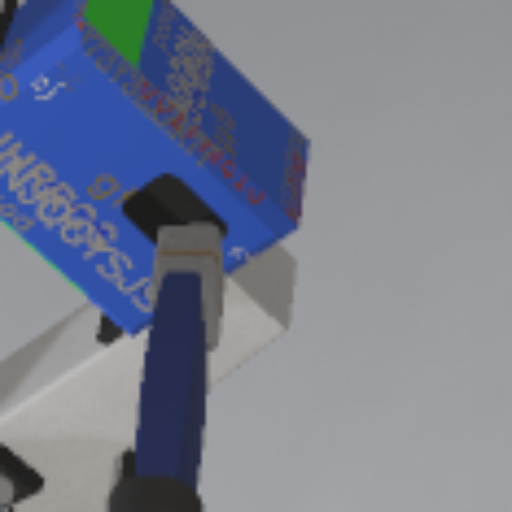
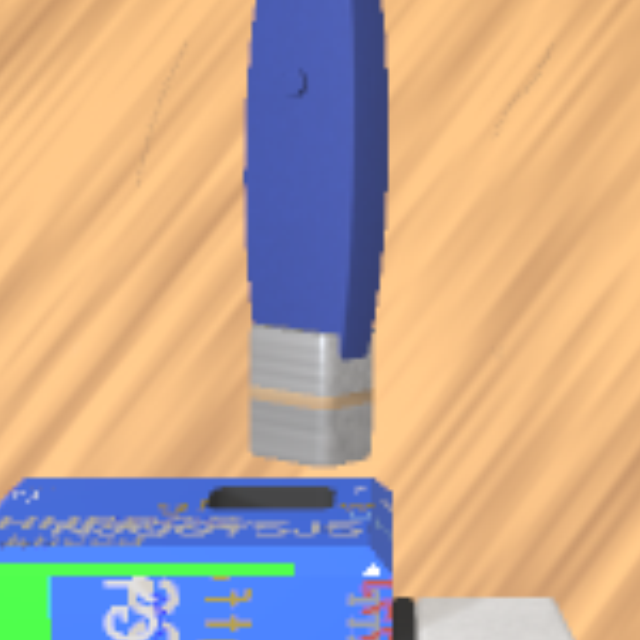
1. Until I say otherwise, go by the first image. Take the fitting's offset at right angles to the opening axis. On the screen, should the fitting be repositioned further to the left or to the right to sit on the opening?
It should be repositioned further to the left.

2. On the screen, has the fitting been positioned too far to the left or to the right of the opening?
It has been positioned too far to the right.

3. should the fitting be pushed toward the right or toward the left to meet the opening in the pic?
toward the left

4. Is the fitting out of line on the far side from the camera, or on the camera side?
On the far side from the camera, 1.6 mm.

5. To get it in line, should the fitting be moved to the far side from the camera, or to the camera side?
To the camera side, 1.6 mm.

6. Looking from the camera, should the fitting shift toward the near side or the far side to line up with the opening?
Near side

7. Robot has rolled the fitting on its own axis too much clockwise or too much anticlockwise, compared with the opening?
clockwise

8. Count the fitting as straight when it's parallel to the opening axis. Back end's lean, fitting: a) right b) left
a

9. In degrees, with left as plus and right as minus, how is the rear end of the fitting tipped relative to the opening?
-2°

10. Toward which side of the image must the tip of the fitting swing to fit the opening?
Right
